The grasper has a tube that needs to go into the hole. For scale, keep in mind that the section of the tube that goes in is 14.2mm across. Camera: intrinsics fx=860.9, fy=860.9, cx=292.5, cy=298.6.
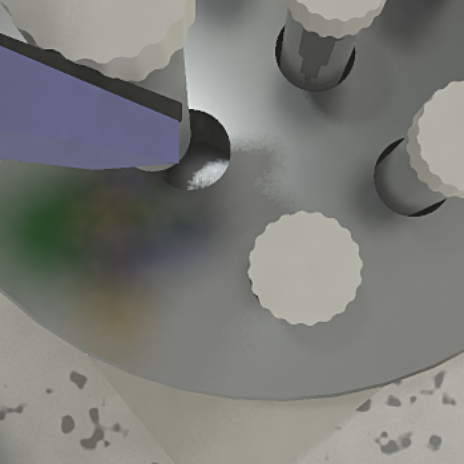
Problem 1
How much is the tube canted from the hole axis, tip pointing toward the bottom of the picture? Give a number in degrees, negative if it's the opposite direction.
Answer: -0.6

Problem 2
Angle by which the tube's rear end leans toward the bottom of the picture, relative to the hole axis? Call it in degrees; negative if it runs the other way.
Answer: 0.6

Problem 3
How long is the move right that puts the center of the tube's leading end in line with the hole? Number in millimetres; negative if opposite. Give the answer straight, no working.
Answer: 5.8

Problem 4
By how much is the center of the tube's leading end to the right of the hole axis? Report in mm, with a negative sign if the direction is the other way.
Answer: -5.8

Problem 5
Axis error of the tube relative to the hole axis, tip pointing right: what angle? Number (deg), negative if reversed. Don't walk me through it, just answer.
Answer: -2.8

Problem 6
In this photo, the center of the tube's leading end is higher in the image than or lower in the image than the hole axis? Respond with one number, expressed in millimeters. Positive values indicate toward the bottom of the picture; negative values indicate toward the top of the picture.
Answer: 0.2
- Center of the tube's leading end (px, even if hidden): (152, 134)
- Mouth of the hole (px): (190, 149)
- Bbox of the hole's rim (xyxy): [149, 109, 230, 190]
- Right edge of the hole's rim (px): (230, 150)
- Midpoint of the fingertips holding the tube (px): (142, 29)
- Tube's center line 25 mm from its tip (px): (143, 106)
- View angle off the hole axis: 10.2°
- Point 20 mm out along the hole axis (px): (183, 131)
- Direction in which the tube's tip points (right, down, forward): [-0.10, -0.02, 0.99]
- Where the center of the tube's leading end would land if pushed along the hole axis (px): (162, 150)
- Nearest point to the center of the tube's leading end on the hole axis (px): (184, 133)
